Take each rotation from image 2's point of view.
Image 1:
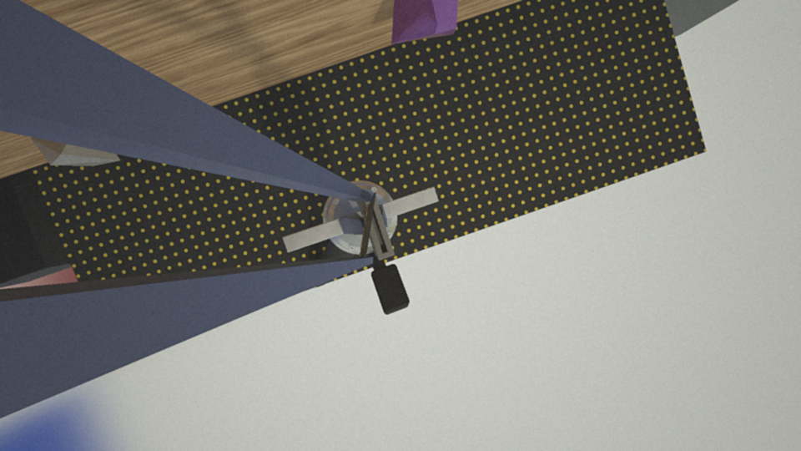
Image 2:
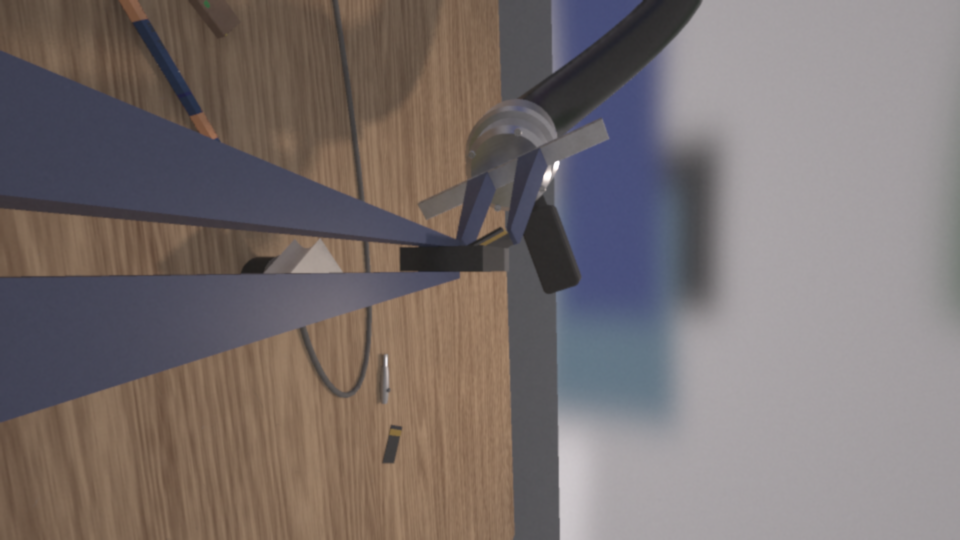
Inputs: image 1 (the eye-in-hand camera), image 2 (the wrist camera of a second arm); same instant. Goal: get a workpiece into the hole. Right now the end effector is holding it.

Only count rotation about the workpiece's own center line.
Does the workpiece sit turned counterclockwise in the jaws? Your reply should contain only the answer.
Yes
